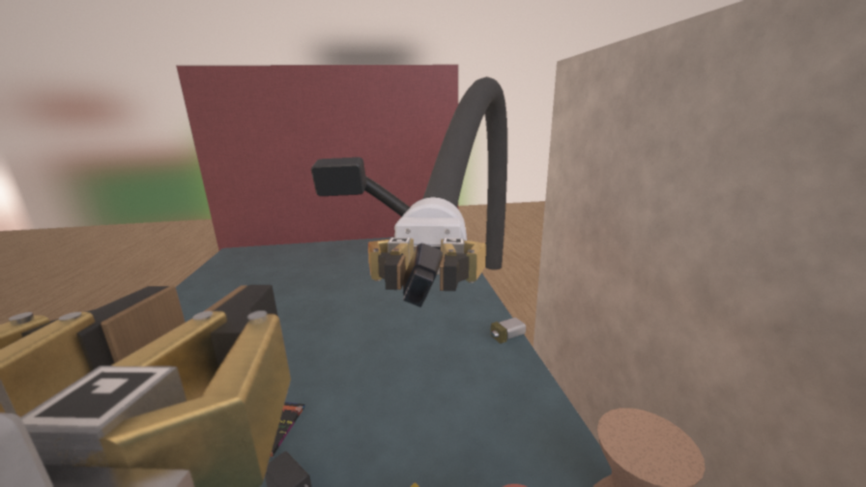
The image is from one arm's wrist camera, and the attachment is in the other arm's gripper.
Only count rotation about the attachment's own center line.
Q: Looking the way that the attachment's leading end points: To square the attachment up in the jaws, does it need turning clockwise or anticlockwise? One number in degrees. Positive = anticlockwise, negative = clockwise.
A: -23
